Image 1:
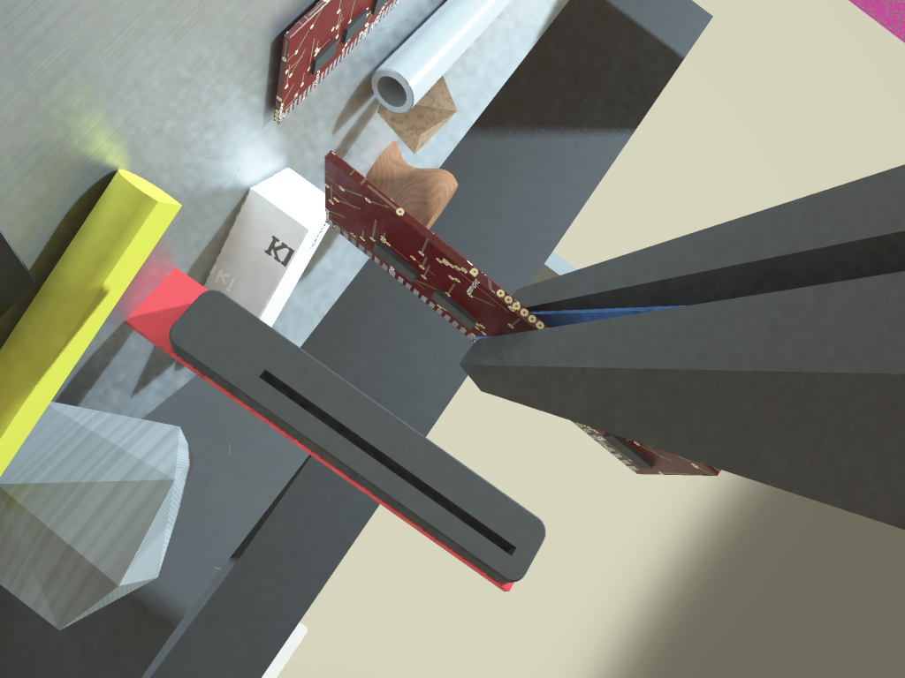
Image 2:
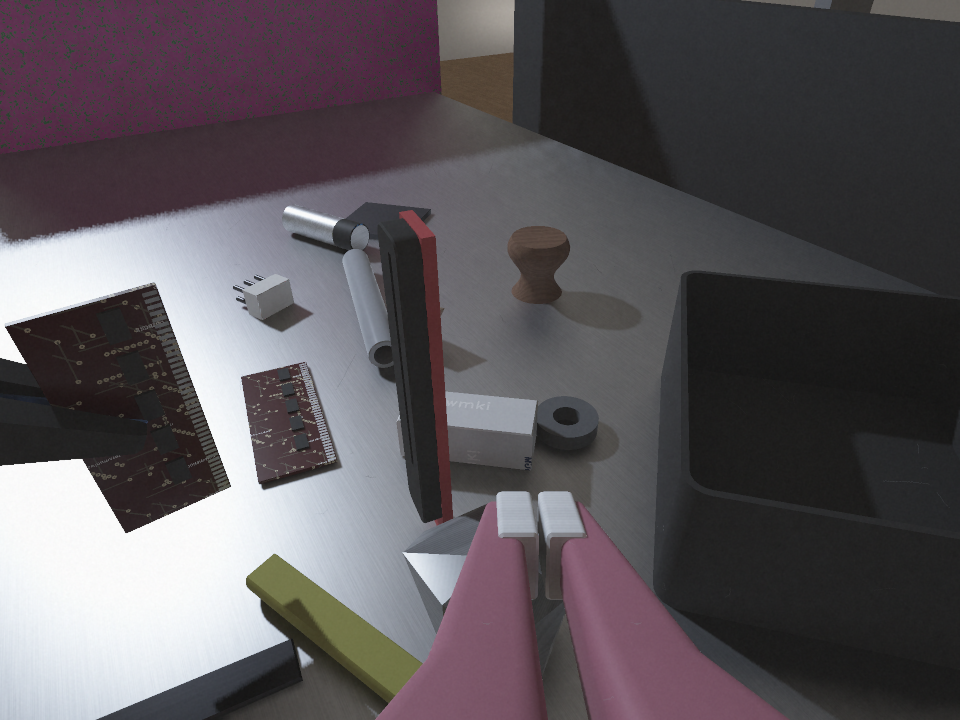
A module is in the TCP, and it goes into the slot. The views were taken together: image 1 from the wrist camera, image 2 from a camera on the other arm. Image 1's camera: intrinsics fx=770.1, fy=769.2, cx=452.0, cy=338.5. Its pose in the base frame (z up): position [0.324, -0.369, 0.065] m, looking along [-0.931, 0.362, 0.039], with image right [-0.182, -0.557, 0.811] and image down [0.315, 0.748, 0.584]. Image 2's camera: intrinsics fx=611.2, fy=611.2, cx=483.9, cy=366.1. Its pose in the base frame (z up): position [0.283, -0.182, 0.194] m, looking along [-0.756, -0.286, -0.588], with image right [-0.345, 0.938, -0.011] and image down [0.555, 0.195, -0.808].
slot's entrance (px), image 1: (389, 463)
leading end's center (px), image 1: (484, 345)
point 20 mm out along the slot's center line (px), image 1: (405, 448)
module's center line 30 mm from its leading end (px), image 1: (519, 317)
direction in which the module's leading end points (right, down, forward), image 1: [-0.16, 0.16, 0.97]
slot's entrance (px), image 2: (402, 372)
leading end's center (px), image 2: (198, 398)
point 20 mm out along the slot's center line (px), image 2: (339, 388)
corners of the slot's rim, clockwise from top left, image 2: (388, 254), (390, 257), (413, 466), (411, 461)
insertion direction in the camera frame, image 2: [0.92, -0.24, 0.31]
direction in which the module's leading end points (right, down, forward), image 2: [0.81, -0.36, 0.46]
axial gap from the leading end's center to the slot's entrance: 60 mm
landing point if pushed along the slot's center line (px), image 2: (389, 351)
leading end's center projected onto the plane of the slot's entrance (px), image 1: (414, 415)
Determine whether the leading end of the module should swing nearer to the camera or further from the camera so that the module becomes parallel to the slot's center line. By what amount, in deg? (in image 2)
nearer, 10°
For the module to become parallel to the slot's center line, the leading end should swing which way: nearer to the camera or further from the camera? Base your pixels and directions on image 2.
nearer
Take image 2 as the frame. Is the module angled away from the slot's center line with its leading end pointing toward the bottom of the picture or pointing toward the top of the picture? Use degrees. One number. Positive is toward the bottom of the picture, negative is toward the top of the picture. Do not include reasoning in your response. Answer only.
-8
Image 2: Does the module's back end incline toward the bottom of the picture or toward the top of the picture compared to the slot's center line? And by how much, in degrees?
down, 8°
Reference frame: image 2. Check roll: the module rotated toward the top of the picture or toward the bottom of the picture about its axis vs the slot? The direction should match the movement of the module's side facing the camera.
down
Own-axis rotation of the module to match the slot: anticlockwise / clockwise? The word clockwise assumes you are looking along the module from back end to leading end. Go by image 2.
anticlockwise
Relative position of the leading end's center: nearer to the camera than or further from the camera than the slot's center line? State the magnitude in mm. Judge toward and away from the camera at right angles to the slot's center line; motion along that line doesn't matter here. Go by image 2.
further, 13 mm
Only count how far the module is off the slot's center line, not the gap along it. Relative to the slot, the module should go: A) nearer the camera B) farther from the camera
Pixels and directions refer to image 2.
A
